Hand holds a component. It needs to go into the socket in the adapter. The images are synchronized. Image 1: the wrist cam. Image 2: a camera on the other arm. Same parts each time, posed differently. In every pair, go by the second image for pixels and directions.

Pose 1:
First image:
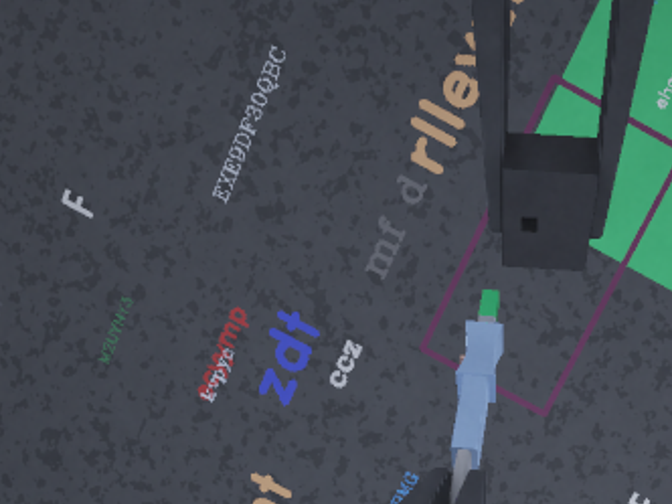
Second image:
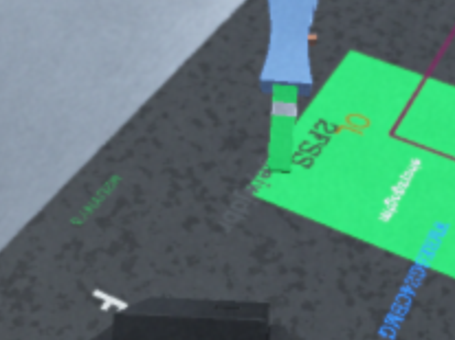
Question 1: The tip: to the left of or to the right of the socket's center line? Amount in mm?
Right, 8.8 mm
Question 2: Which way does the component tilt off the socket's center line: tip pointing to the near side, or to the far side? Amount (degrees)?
Far side, 0.1°
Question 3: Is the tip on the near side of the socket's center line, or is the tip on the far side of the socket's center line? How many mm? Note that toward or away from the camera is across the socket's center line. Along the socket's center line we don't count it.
Far side, 2.9 mm
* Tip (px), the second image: (279, 171)
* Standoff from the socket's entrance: 26.1 mm

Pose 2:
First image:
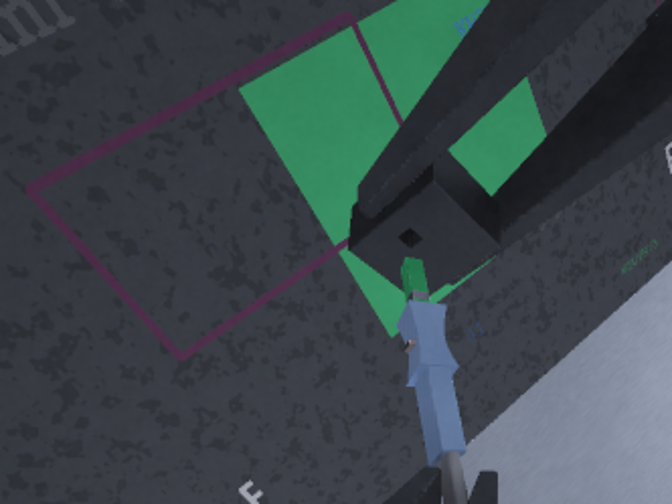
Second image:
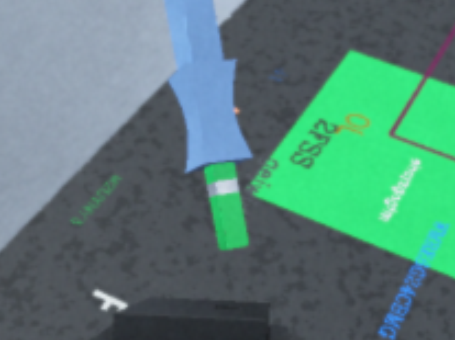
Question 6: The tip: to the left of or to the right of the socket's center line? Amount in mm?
Right, 0.9 mm
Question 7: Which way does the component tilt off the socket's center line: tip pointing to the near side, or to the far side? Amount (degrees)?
0.0°
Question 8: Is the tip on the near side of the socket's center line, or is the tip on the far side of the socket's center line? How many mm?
Near side, 1.8 mm
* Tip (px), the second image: (234, 248)
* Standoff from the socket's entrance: 11.3 mm
